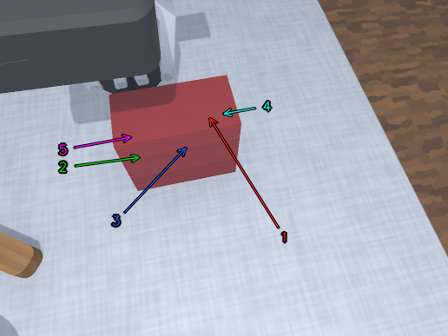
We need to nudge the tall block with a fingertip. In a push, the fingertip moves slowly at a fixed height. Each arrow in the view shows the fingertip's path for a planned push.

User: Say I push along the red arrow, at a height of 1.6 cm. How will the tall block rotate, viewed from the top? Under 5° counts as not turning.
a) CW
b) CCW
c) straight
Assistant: b
